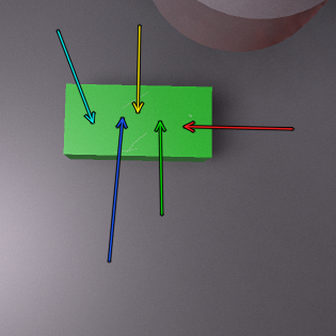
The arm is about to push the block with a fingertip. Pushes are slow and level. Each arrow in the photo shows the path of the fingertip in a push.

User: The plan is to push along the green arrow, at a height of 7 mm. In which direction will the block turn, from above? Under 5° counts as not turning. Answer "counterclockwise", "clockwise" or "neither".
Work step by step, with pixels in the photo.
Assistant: The push goes from [161, 214] to [160, 122].
In the photo, it goes mostly up.
The center of mass is at [137, 124].
The push's line passes right of the center of mass.
Pushing up, right of the center of mass, turns it counterclockwise.
Answer: counterclockwise
